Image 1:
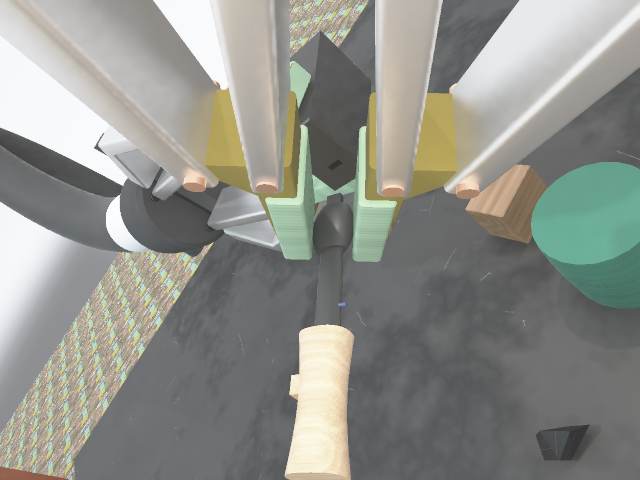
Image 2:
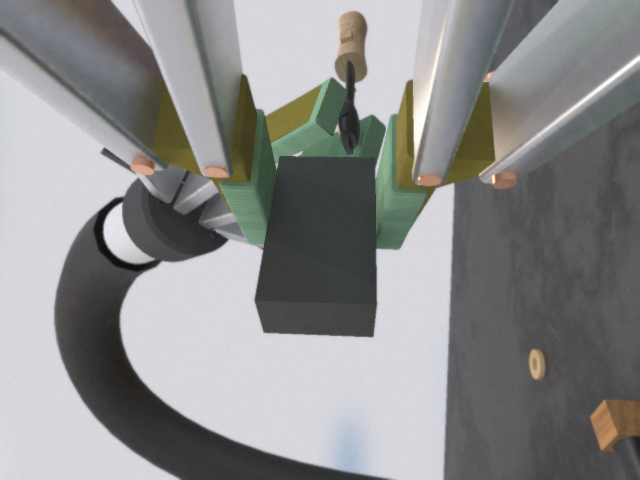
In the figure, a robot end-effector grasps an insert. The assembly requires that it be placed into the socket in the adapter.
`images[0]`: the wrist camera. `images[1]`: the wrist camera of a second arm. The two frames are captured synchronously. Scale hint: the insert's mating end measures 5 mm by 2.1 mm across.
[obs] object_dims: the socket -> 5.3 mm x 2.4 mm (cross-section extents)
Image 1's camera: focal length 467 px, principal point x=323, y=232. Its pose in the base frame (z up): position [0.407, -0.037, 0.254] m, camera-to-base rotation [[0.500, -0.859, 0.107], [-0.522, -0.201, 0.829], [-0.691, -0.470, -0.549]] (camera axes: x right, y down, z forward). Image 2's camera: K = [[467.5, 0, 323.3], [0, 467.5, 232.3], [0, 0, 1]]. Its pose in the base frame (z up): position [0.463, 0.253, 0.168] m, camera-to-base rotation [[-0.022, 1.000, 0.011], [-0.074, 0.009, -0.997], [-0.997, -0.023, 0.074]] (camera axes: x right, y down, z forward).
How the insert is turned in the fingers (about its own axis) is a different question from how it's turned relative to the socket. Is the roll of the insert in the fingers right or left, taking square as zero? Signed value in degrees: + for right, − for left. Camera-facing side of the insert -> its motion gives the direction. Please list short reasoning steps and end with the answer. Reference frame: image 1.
Across its tip, its midline runs from x=328, y=198 to x=342, y=194
Square in the fingers, that would run from x=327, y=195 to x=342, y=196
So it's rolled about 25° left
So: -25
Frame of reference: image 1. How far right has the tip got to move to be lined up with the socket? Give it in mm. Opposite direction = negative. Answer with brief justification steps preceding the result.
Tip at x=335, y=196, socket at x=335, y=165
Gap along the axis ≈ 13.6 mm
Pushed straight in, it lands at x=337, y=167
Its miss has a component of 2.0 px right
Scale that way ≈ 2.88 px/mm
Offset = 2.0 / 2.88 = 0.7 mm
So: -0.7
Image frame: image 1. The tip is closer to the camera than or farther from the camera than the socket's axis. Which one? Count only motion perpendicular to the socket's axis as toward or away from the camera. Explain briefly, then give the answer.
Image 1: tip at x=335, y=196, socket at x=335, y=165
Image 2: tip at x=347, y=149, socket at x=343, y=177
Let g be the gap along the axis, d the offset away from image 1's camera, and s the offset to the right in image 1
s ≈ 0.7 mm
In image 1 it looks 10.1 mm out along the axis: 0.7 g + 0.72 d = 10.1
In image 2 it looks 1.1 mm across the axis (right is positive): 0.67 d + 0.74 s = 1.1
Solving: g = 13.5 mm, d = 0.9 mm
So: Farther
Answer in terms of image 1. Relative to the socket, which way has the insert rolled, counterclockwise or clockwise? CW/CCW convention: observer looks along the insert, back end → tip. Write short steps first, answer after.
Across its tip, its midline runs from x=328, y=198 to x=342, y=194
Matched to the socket, that would run from x=329, y=199 to x=340, y=192
So it's rolled about 19° clockwise
So: Clockwise
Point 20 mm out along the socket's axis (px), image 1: x=332, y=209
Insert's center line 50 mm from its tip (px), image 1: x=326, y=336
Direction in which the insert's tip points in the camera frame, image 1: [0.06, -0.79, 0.61]
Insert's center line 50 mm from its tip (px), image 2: x=351, y=68
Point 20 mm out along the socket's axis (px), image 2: x=345, y=137
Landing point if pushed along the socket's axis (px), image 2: x=346, y=177
